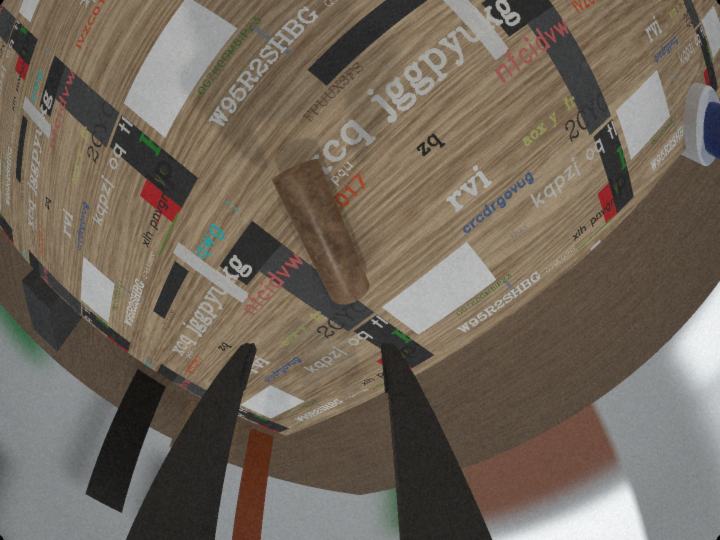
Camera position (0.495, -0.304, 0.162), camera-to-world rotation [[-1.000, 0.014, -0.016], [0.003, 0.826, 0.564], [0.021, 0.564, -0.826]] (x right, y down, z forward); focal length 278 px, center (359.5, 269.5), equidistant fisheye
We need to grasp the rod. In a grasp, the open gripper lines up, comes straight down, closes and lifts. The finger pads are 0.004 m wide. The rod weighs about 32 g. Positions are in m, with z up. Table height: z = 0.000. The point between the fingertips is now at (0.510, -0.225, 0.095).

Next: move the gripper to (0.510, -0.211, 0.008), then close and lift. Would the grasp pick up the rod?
Yes.
